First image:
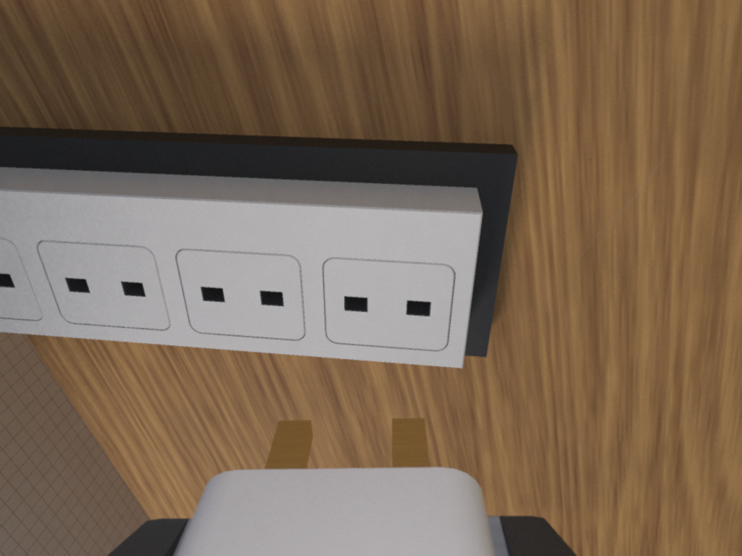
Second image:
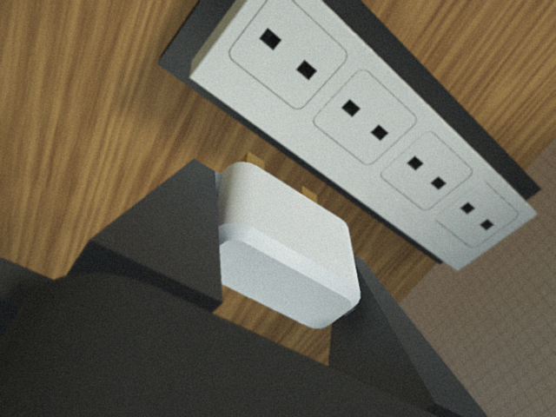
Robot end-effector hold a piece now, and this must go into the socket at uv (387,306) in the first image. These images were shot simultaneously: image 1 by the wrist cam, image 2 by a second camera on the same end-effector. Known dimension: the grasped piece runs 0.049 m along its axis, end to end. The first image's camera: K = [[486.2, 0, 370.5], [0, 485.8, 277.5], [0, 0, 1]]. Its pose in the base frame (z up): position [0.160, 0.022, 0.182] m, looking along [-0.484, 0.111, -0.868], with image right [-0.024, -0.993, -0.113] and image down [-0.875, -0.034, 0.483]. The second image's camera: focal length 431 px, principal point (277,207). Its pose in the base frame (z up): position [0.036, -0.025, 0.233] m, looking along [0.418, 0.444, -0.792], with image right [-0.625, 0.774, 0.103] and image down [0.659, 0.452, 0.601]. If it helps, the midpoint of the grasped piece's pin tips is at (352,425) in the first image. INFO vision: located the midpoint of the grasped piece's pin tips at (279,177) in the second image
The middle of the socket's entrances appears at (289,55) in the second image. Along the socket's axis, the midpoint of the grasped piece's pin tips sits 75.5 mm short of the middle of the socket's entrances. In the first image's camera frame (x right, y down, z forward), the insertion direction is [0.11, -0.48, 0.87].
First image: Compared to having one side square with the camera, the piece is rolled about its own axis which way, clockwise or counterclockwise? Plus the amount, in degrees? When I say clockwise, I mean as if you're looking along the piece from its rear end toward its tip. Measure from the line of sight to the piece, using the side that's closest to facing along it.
8° counterclockwise
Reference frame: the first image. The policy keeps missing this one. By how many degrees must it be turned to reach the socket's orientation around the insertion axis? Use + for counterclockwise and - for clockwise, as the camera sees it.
-4°
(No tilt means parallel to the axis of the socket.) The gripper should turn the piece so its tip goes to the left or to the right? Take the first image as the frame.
So the tip goes to the right.
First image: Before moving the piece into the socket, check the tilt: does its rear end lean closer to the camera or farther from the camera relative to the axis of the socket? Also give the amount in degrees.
5° closer
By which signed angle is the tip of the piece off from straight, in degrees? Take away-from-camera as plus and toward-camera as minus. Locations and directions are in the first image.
+5°
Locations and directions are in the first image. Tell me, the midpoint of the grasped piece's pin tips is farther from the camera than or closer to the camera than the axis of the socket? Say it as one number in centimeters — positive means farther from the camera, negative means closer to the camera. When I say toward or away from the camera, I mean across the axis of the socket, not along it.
-2.0
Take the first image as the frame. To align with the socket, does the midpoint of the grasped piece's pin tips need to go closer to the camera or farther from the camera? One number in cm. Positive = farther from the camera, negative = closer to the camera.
2.0
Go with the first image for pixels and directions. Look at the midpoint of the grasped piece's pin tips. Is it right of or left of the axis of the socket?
Left
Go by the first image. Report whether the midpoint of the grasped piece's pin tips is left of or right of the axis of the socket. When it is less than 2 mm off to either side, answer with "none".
Left
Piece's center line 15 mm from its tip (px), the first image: (345,487)
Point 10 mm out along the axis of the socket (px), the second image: (291,62)
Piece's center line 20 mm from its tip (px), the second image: (279,214)
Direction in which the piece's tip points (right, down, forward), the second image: [0.01, -0.61, 0.79]
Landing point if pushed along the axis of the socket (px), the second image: (262,89)
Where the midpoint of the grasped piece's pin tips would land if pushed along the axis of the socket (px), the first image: (385,255)
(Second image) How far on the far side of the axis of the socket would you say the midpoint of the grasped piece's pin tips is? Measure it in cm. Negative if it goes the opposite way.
1.2
